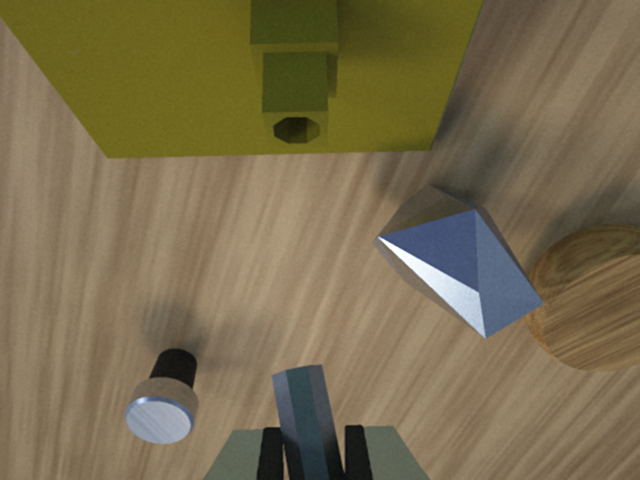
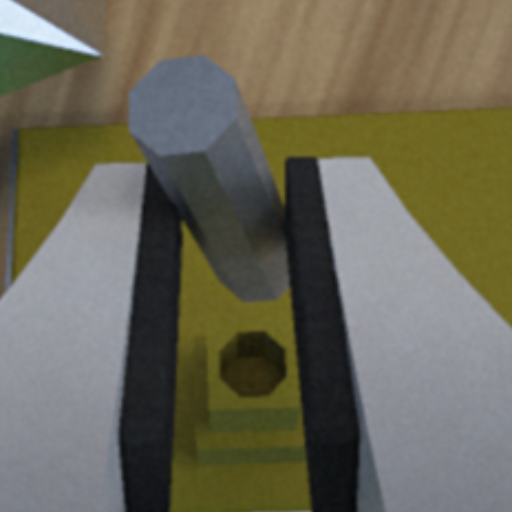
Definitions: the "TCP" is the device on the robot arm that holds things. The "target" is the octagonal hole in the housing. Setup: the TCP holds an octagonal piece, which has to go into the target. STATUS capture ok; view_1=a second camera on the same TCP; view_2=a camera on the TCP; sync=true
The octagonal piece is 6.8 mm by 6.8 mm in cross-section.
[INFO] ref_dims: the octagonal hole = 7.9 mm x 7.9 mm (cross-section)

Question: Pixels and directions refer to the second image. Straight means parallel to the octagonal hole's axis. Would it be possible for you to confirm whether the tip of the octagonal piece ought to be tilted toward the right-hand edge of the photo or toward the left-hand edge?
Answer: It ought to be tilted toward the left-hand edge.

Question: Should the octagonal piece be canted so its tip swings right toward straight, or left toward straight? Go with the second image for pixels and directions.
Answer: Left

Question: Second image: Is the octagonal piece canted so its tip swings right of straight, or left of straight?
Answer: Right

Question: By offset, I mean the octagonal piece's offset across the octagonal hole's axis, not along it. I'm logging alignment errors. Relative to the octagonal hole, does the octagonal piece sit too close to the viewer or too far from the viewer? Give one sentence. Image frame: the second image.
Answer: It sits too close to the viewer.
